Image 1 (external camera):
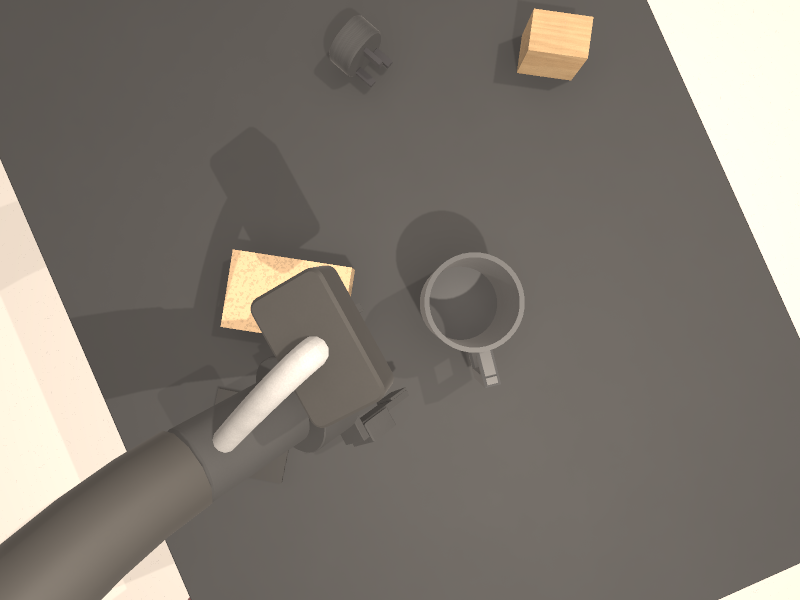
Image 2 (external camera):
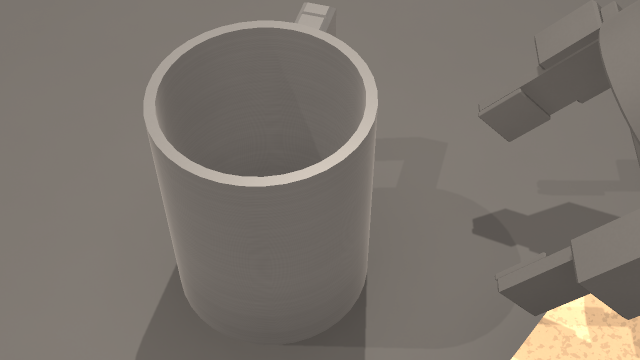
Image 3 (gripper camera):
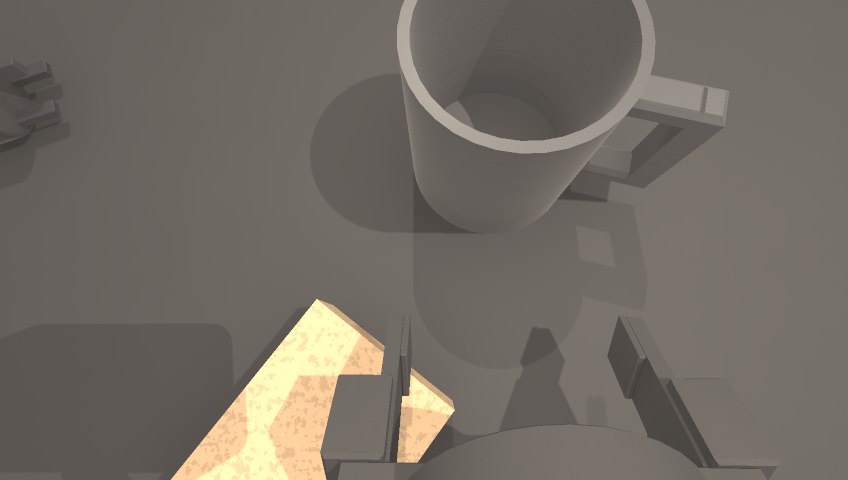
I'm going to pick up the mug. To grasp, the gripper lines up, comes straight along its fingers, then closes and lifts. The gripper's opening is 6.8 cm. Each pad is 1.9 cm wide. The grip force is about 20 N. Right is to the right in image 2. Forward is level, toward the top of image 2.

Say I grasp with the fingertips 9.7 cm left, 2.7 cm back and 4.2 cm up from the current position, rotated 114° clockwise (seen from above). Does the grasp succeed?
No.
